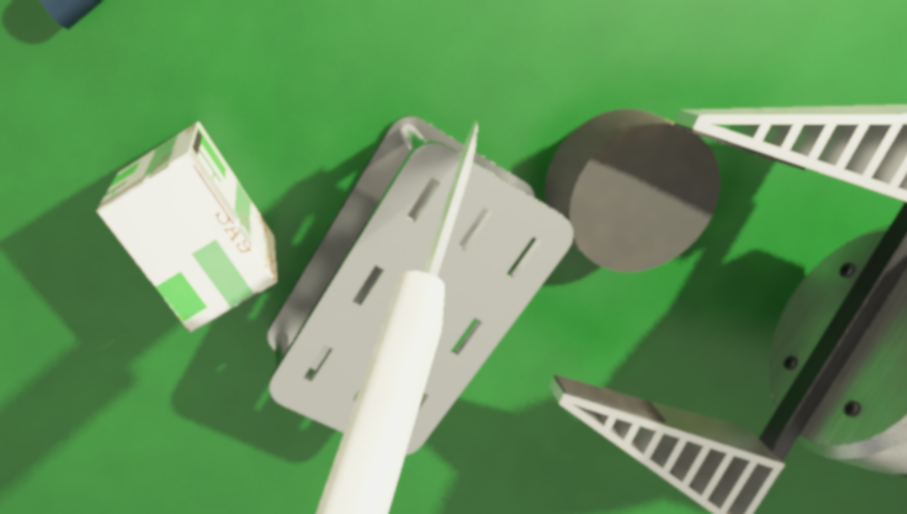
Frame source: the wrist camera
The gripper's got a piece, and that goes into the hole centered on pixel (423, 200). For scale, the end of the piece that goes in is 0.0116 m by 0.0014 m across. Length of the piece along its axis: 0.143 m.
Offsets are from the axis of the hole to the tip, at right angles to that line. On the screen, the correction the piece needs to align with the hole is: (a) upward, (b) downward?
(b) downward

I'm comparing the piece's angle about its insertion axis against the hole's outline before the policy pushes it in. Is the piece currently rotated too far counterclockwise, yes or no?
Yes.

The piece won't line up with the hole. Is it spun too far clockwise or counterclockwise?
It's spun 32° too far counterclockwise.

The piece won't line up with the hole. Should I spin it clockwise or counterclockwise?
Spin it 32° clockwise.

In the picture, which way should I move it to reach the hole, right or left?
left

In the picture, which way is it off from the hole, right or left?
right

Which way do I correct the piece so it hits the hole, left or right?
left

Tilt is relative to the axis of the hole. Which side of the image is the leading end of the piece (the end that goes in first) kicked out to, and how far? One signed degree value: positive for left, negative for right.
-22°

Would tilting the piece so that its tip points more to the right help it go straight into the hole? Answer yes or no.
no

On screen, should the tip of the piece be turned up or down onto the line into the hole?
down

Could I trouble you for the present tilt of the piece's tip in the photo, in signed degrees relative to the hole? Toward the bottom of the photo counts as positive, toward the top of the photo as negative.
-26°

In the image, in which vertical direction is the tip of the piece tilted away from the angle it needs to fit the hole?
Up
